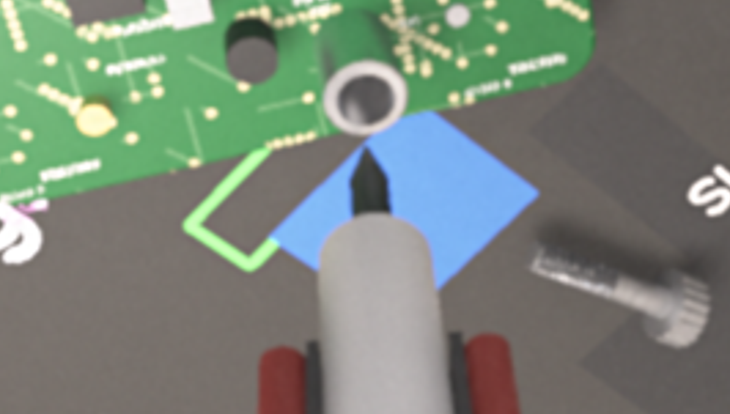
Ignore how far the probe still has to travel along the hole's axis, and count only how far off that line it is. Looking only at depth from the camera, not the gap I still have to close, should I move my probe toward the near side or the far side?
Toward the near side.

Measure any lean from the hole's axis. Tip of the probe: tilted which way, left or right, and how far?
5° to the right

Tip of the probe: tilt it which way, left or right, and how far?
5° to the left

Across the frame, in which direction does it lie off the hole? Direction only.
left
